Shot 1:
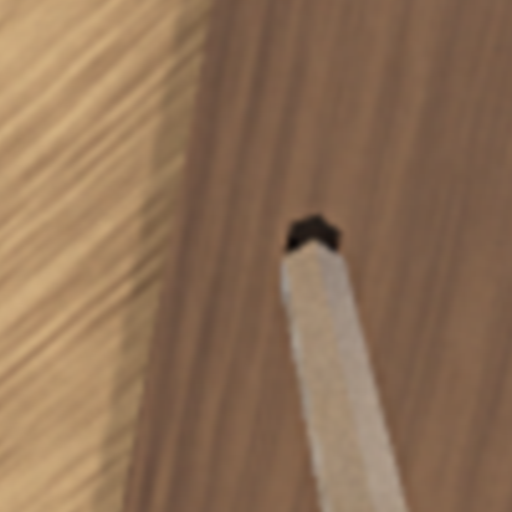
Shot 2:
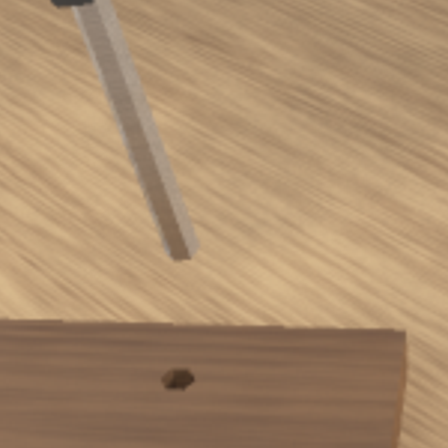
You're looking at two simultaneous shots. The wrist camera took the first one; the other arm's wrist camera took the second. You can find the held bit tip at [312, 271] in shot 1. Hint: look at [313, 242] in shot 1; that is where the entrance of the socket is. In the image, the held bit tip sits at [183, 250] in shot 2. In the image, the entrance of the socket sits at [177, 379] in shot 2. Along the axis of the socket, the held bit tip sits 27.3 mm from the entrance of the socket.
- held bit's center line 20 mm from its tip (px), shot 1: [334, 374]
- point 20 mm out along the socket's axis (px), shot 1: [304, 299]
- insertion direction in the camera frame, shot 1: [0.09, -0.34, 0.94]
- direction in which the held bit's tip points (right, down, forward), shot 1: [-0.03, -0.46, 0.89]
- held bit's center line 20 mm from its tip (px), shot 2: [148, 158]
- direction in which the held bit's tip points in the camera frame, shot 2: [0.22, 0.73, 0.65]
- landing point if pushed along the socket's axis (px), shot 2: [204, 380]
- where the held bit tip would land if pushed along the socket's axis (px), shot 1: [322, 197]
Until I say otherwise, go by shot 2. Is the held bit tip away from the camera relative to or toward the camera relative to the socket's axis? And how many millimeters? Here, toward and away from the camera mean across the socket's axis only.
toward, 1.4 mm
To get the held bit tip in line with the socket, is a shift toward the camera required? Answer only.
no
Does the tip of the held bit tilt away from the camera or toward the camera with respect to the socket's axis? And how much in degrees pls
away, 6.0°
